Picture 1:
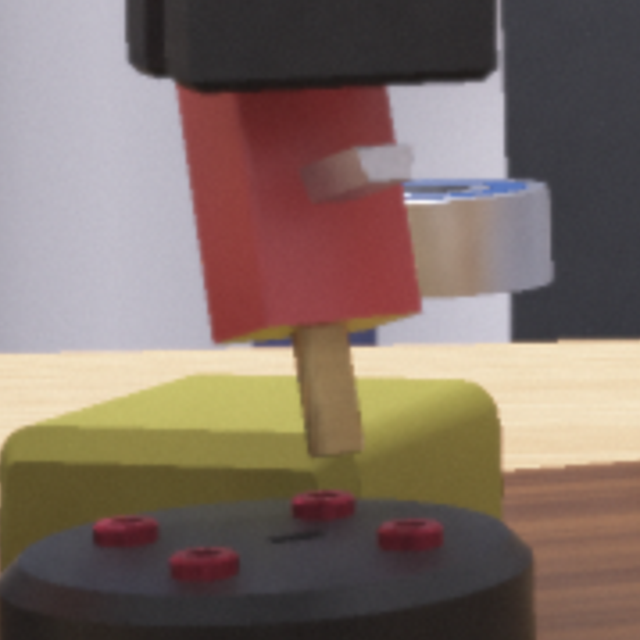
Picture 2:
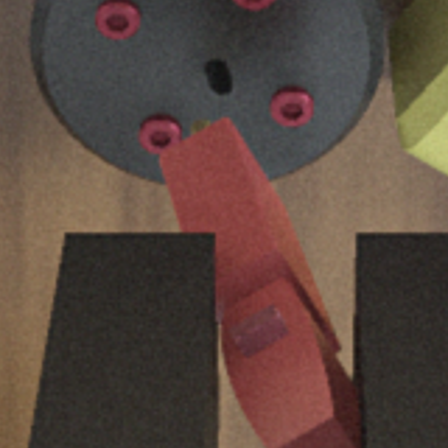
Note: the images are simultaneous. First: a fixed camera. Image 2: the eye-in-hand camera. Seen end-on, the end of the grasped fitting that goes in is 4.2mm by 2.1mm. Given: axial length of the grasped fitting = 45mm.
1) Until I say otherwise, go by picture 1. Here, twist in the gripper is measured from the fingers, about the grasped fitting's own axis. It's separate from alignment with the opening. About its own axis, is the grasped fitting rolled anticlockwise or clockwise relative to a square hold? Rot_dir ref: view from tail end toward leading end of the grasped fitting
anticlockwise
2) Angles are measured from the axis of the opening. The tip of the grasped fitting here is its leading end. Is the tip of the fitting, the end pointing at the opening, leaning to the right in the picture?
Yes
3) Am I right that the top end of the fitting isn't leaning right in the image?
Yes
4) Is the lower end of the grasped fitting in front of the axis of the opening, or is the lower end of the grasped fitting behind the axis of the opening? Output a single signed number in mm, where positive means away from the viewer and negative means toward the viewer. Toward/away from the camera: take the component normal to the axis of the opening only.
-0.6
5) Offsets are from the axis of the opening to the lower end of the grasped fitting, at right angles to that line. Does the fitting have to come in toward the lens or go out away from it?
out
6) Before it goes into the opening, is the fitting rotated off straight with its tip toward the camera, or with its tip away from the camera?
It's rotated with its tip toward the camera.
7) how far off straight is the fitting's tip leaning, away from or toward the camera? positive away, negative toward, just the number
-13°
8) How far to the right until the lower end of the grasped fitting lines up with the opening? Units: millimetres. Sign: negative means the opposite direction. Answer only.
-2.8
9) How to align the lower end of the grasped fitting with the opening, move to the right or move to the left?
left
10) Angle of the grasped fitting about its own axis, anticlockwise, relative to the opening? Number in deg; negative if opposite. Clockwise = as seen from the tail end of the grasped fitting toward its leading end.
+11
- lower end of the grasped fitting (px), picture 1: (337, 454)
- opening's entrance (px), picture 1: (297, 536)
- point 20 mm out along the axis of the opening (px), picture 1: (289, 240)
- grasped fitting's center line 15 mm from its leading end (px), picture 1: (304, 235)
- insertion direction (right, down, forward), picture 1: [0.03, 1.00, 0.00]
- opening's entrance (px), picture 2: (218, 78)
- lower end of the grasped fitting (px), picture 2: (205, 134)
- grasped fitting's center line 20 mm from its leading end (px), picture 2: (249, 259)
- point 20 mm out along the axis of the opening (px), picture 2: (210, 212)
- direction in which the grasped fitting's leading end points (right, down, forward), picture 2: [-0.23, -0.36, 0.90]
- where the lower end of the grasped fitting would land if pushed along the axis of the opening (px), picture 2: (208, 100)
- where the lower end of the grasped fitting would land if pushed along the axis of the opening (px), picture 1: (340, 536)
